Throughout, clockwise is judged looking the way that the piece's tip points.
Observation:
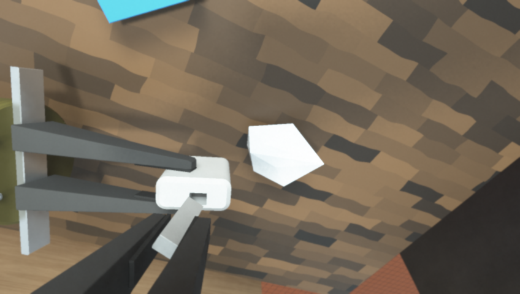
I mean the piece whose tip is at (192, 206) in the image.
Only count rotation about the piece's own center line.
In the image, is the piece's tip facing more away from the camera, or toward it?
Away

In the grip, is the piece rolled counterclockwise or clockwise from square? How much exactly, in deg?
30° clockwise
